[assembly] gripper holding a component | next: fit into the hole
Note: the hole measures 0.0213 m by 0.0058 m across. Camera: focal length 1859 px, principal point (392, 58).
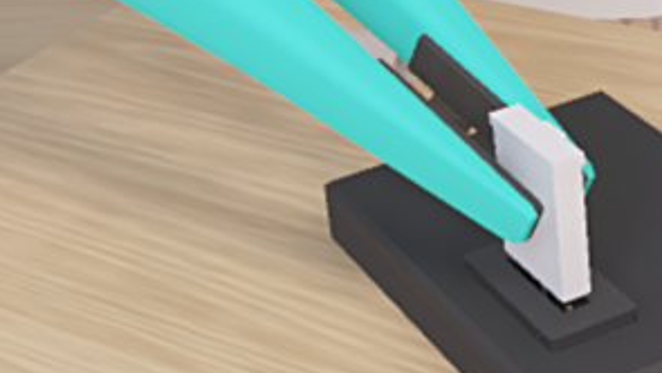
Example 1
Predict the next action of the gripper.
It's lined up and straight, so slide it straight in.

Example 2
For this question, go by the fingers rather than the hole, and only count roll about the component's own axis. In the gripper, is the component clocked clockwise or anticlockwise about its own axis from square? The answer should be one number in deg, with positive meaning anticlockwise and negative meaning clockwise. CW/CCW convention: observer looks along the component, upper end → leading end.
-21
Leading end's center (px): (546, 271)
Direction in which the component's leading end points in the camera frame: [0.11, 0.89, 0.44]
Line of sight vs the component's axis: 57°
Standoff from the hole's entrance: 2 mm
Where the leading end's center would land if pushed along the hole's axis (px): (547, 280)
